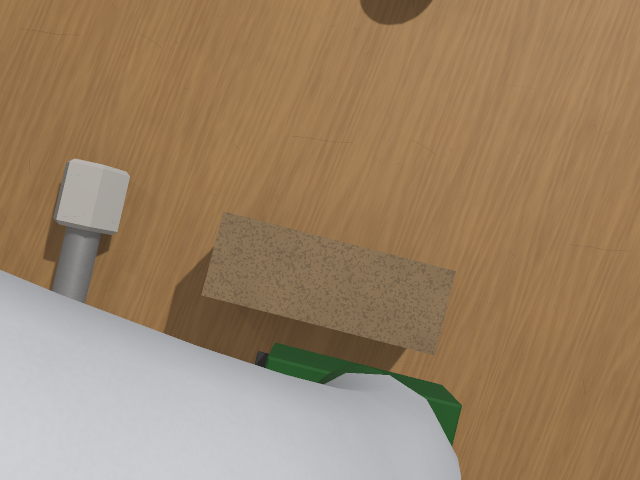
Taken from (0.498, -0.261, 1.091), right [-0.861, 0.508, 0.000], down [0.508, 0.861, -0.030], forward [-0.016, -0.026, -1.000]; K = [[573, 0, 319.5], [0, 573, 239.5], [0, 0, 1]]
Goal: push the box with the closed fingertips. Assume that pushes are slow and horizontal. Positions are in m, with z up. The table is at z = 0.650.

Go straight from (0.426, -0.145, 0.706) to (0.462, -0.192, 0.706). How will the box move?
It slides along with almost no turn.

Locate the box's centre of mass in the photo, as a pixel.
(327, 280)
